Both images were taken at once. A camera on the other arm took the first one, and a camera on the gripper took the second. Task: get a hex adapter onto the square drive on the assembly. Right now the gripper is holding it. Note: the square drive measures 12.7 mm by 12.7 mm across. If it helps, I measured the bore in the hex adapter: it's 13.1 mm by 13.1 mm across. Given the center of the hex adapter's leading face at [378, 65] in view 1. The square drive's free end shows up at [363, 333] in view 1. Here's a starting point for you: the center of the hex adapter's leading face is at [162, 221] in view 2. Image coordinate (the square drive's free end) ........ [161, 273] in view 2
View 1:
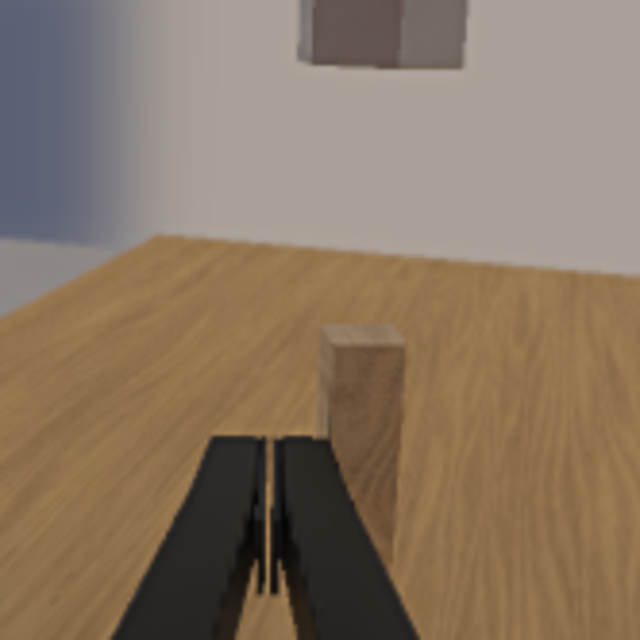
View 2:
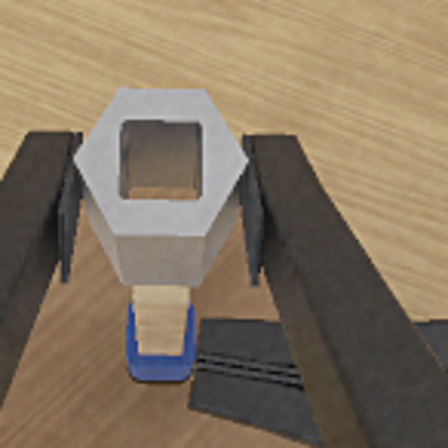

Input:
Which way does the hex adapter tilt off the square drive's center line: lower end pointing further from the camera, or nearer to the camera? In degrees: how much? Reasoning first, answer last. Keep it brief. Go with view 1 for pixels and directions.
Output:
If it were straight, the hex adapter would be seen about 88° from end-on
It's seen about 88° from end-on
Its top leans 88 - 88 = 0°
So: 0°
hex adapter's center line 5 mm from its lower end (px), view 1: [379, 33]
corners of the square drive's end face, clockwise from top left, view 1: [319, 323], [390, 323], [408, 344], [333, 344]
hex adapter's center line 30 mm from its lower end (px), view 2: [161, 173]
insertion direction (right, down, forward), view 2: [-0.01, 0.46, 0.89]
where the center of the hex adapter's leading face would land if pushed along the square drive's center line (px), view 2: [161, 273]
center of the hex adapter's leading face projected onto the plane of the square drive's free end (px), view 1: [362, 333]

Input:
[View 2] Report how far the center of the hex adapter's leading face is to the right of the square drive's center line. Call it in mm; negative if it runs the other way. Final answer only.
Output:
0.1

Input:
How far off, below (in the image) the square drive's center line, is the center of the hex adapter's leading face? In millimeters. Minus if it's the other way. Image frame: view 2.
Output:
0.2
